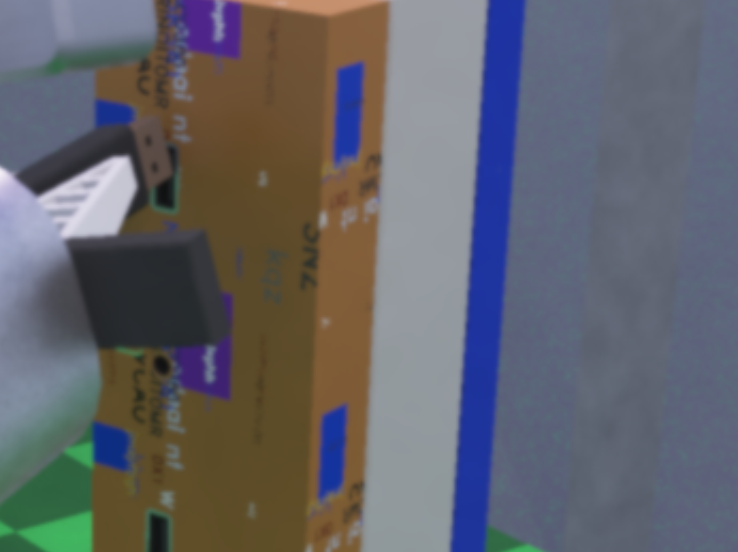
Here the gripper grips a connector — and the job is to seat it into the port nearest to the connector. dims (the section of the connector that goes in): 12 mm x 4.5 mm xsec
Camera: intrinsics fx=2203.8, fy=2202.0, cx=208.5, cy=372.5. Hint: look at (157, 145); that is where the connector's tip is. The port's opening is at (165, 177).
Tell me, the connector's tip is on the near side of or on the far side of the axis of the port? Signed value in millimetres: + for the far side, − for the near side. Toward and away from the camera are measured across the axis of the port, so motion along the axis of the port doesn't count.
-3
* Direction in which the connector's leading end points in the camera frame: [0.50, -0.39, 0.78]
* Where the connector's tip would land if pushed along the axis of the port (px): (166, 143)
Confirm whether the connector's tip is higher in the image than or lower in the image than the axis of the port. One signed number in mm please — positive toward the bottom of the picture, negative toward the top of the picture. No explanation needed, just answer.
-6
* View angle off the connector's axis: 37 deg
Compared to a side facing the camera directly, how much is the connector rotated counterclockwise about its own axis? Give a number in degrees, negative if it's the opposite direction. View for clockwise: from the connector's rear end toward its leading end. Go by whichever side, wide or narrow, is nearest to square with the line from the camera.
-21
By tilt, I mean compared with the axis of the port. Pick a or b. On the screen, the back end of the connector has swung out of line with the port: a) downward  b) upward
a
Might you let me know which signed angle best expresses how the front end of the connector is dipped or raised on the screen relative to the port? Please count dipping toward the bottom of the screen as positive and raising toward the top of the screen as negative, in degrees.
-8°
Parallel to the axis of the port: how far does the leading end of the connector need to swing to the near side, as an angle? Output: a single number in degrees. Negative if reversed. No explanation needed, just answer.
3
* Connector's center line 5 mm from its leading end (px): (143, 153)
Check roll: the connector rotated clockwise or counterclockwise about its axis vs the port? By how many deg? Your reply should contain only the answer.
Counterclockwise, 13 deg
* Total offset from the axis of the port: 7 mm
